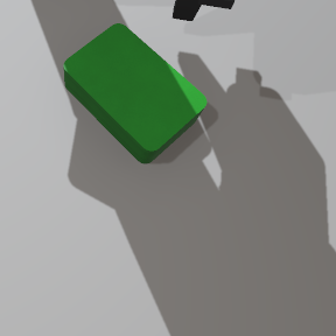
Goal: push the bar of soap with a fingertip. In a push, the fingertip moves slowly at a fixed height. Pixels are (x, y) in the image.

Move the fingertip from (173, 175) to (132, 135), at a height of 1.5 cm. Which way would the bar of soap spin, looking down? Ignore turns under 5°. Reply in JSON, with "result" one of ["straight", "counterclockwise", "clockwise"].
{"result": "clockwise"}
